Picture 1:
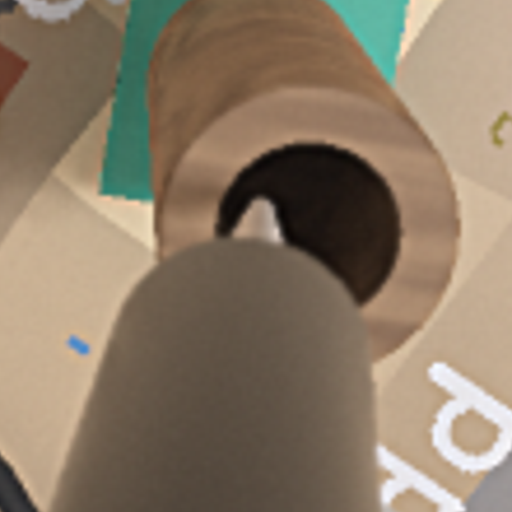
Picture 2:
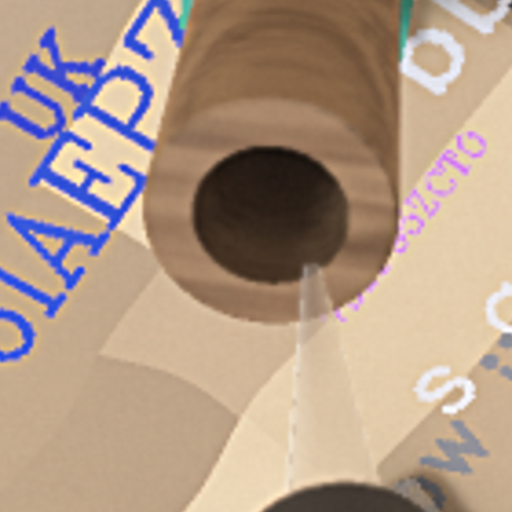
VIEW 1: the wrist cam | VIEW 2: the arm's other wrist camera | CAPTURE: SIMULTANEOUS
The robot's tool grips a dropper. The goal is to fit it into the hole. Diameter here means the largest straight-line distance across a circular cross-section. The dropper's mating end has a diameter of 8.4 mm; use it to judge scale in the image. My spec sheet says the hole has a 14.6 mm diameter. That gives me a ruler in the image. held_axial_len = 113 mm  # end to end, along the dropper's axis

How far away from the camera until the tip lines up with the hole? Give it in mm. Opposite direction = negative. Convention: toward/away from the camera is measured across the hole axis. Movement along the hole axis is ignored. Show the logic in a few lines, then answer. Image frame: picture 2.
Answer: Picture 2: tip at [312, 271], hole at [270, 216]
Picture 1: tip at [261, 209], hole at [308, 234]
Let g be the gap along the axis, d the offset away from picture 2's camera, and s the offset to the right in picture 2
s ≈ 4.3 mm
In picture 2 it looks 4.4 mm out along the axis: 0.49 g + 0.87 d - 0.02 s = 4.4
In picture 1 it looks -2.9 mm out along the axis: 0.24 g - 0.86 d - 0.44 s = -2.9
Solving: g = 4.7 mm, d = 2.5 mm
=> -2.5
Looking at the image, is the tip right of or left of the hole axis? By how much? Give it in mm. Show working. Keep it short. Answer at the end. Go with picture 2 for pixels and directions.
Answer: Tip at [312, 271], hole at [270, 216]
Gap along the axis ≈ 4.8 mm
Pushed straight in, it lands at [314, 244]
Its miss has a component of 46.5 px right
Scale that way ≈ 10.85 px/mm
Offset = 46.5 / 10.85 = 4.3 mm
=> right, 4.3 mm
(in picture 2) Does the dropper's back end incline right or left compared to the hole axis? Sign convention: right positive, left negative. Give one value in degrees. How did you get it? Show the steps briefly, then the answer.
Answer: Tip at [312, 271]
30 mm back along its center line: [330, 469]
If it were straight, that would be at [295, 472]
The difference has a component of 34.3 px right
At about 13.17 px/mm, that's 34.3 / 13.17 = 2.6 mm
Its back end leans asin(2.6 / 30) = 5° that way, so its tip points left
=> 5
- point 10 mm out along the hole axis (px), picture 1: [318, 264]
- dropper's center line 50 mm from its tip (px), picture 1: [233, 410]
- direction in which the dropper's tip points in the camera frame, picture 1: [0.07, -0.24, 0.97]
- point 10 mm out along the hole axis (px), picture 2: [263, 272]
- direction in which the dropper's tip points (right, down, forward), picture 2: [-0.08, -0.52, 0.85]
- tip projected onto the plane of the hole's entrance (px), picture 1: [257, 196]
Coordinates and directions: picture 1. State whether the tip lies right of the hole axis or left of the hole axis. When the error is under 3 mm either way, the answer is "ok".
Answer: left
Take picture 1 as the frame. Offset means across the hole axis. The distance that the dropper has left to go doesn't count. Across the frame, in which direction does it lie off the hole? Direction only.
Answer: left
